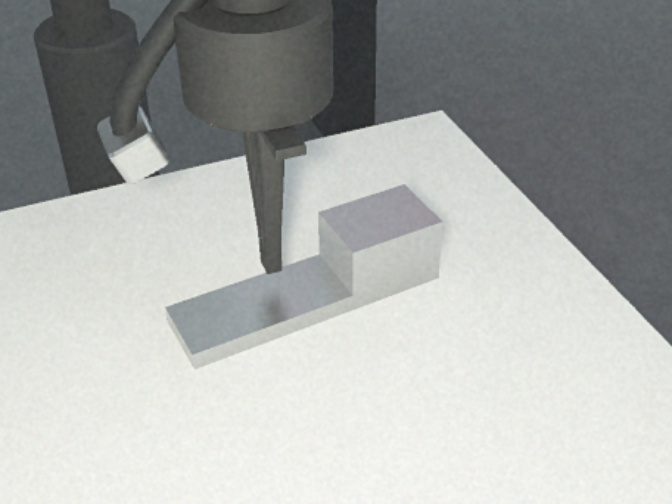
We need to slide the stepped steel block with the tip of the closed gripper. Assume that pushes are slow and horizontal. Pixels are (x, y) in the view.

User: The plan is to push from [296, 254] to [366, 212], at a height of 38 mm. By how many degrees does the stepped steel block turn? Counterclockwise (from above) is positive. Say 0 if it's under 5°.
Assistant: -9
